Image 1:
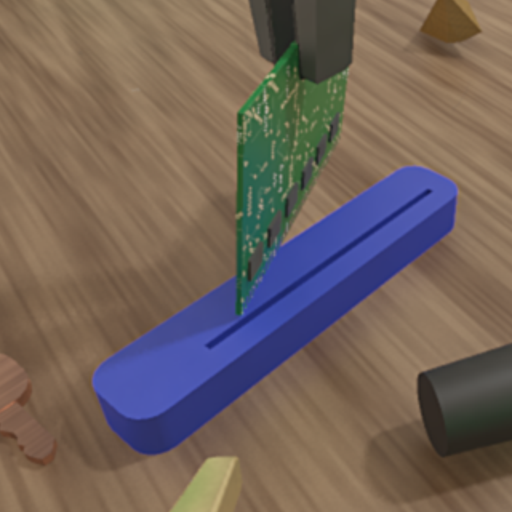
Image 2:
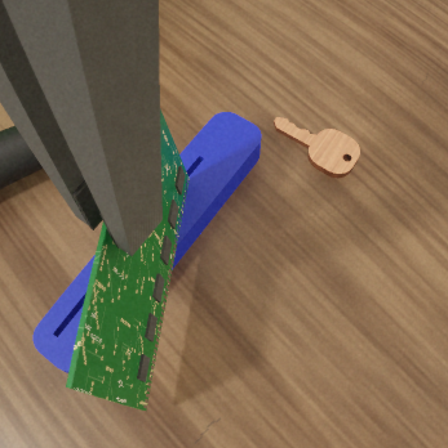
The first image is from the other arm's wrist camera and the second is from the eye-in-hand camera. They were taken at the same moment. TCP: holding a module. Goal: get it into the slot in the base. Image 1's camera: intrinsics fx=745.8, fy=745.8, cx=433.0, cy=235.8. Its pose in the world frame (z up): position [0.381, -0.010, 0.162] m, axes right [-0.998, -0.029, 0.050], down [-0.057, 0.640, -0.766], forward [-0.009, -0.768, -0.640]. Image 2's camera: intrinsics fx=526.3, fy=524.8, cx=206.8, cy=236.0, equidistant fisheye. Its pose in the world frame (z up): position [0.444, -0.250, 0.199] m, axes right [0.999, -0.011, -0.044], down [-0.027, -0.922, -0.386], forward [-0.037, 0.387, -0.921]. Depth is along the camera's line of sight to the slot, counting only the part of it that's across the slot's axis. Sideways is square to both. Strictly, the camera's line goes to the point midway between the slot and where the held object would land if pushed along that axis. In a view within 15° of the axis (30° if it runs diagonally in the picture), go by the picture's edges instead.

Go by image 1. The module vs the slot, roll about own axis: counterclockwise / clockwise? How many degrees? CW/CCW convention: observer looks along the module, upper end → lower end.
counterclockwise, 27°

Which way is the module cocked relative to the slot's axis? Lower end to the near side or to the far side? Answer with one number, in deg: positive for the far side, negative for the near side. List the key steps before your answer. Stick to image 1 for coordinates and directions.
If it were straight, the module would be seen about 52° from end-on
It's seen about 50° from end-on
Its upper end leans 52 - 50 = 2° to the near side, so its lower end points to the far side
Answer: +2

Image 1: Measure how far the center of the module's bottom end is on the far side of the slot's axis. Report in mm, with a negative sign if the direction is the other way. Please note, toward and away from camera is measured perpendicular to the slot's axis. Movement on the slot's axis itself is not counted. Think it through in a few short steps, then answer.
Image 1: lower end at [295, 214], slot at [333, 258]
Image 2: lower end at [166, 287], slot at [130, 242]
Let g be the gap along the axis, d the offset away from image 1's camera, and s the offset to the right in image 1
s ≈ -10.4 mm
In image 1 it looks 14.4 mm out along the axis: 0.75 g + 0.66 d + 0.02 s = 14.4
In image 2 it looks -21.0 mm out along the axis: 0.42 g - 0.88 d + 0.23 s = -21.0
Solving: g = 0.6 mm, d = 21.4 mm
Answer: +21.4

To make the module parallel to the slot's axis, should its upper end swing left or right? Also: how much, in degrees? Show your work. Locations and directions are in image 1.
Lower end at [295, 214]
30 mm back along its center line: [301, 135]
If it were straight, that would be at [288, 132]
The difference has a component of 12.9 px right
At about 3.52 px/mm, that's 12.9 / 3.52 = 3.7 mm
Its upper end leans asin(3.7 / 30) = 7° that way, so its lower end points left
Answer: left, 7°

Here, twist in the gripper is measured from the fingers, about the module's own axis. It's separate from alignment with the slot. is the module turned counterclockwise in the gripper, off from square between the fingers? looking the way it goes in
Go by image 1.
yes

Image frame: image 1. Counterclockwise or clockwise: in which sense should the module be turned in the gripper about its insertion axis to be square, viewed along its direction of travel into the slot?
Clockwise
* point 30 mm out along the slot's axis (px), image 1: [329, 175]
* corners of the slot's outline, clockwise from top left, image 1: [208, 342], [425, 190], [430, 193], [214, 346]
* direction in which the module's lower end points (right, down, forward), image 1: [-0.18, 0.74, 0.64]
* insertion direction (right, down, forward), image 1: [-0.05, 0.77, 0.64]
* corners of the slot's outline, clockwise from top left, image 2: [197, 158], [202, 161], [59, 334], [55, 330]
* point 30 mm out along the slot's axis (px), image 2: [115, 208]
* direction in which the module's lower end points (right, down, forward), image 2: [0.17, 0.39, 0.90]
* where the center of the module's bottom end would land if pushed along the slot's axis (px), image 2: [167, 288]
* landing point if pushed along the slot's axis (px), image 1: [295, 215]
